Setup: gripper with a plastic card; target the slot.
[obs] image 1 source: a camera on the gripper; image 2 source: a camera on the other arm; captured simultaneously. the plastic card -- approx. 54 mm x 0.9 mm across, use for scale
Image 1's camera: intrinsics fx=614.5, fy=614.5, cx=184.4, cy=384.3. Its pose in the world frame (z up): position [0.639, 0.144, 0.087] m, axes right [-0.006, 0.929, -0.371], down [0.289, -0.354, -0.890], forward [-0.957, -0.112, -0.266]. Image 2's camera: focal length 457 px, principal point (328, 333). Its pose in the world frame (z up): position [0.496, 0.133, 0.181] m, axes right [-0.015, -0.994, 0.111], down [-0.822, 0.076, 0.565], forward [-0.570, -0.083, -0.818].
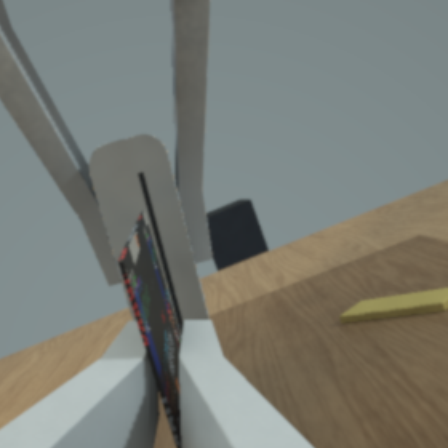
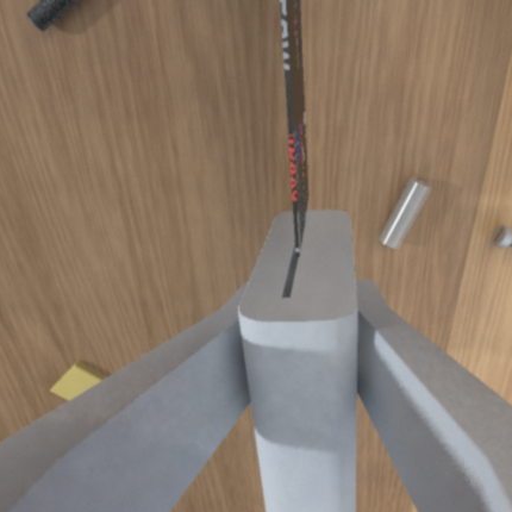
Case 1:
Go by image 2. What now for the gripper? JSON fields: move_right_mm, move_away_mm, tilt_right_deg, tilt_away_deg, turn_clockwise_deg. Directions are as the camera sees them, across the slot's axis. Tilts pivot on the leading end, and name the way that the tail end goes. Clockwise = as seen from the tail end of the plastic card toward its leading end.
{"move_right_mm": -2.3, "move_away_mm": -9.6, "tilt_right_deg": 0, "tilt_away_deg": 0, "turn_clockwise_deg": 1}
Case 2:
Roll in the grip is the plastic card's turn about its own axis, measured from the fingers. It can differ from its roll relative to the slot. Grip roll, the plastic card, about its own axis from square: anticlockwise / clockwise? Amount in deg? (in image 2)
14.0° anticlockwise
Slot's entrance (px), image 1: (164, 263)
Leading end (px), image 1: (168, 298)
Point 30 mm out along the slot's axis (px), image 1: (163, 283)
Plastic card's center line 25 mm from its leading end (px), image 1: (168, 319)
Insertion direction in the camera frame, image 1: [-0.02, -0.35, 0.93]
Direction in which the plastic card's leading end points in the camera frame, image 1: [-0.02, -0.36, 0.93]
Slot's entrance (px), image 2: (296, 250)
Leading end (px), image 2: (303, 221)
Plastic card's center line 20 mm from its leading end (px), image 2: (299, 141)
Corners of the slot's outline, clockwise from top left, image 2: (300, 220), (306, 220), (290, 296), (281, 296)
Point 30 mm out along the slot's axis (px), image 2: (288, 122)
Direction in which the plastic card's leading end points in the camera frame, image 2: [0.02, 0.86, 0.50]
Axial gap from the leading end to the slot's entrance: 5 mm
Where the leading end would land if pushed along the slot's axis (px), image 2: (304, 238)
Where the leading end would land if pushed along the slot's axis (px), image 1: (168, 295)
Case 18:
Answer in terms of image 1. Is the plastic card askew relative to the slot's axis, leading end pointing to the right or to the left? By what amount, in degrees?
0.0°
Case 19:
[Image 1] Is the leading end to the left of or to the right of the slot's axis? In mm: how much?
1 mm right
